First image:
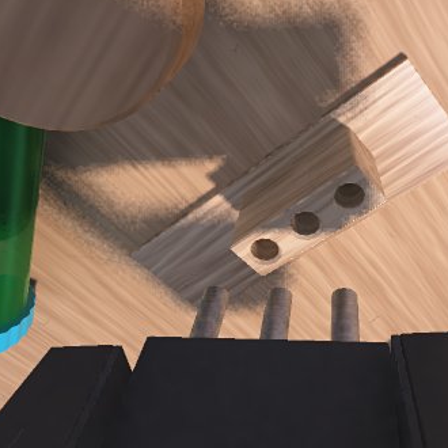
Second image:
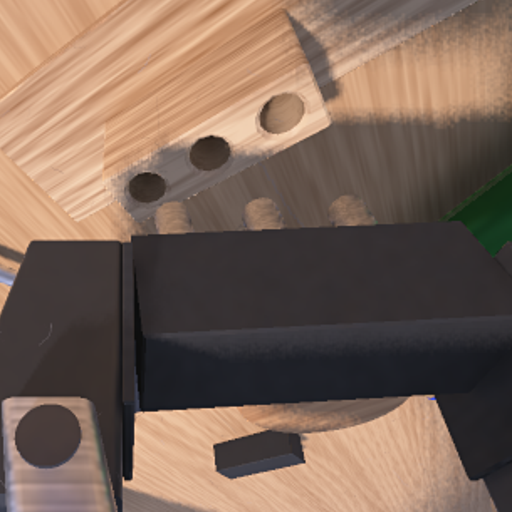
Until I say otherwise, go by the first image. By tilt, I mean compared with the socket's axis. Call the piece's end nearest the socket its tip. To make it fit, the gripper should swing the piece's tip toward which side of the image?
Left
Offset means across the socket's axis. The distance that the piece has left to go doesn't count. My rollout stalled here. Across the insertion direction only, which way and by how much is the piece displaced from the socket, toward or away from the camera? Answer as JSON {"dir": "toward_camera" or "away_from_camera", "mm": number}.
{"dir": "away_from_camera", "mm": 3.0}
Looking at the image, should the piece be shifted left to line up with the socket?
No
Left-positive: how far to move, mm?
-4.4 mm
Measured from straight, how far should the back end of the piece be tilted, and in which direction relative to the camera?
7°, toward the camera
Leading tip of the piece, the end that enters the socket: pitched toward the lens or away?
Toward the lens
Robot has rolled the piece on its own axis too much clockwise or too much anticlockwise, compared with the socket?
clockwise
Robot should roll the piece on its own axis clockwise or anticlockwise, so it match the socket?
anticlockwise
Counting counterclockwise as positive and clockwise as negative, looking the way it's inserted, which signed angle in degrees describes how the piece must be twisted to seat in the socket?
35°
